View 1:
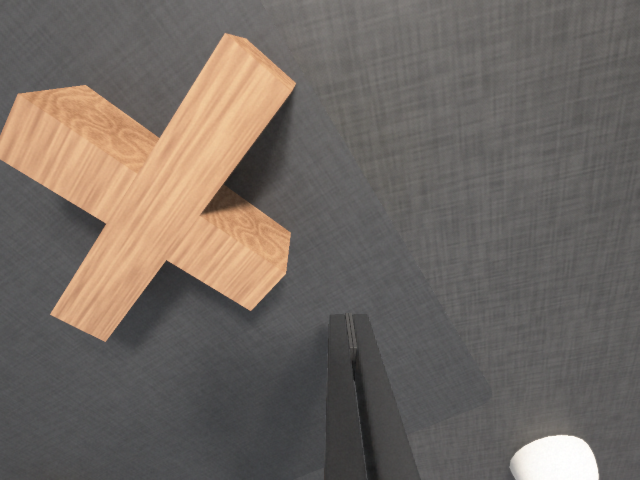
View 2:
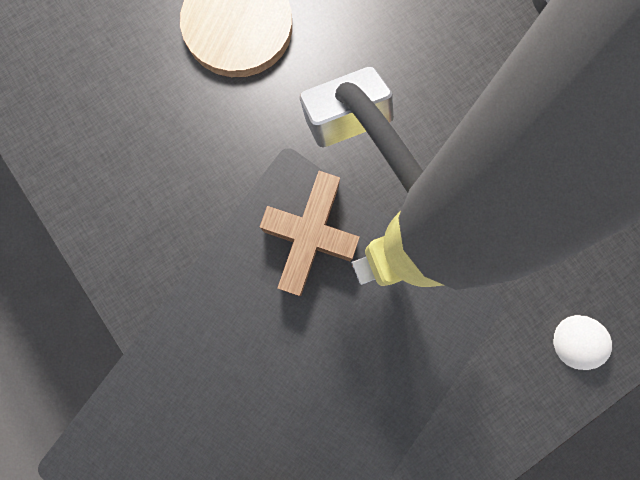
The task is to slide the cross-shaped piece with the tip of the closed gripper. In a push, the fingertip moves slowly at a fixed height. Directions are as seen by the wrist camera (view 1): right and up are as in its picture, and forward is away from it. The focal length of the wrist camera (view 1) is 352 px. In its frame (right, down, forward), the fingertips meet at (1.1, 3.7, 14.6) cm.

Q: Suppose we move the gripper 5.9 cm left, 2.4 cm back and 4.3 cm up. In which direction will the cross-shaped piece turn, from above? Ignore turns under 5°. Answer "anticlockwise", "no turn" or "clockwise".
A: no turn

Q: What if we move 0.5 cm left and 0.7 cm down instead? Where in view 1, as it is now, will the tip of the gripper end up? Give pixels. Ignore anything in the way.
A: (336, 346)

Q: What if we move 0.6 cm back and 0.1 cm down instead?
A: (348, 335)
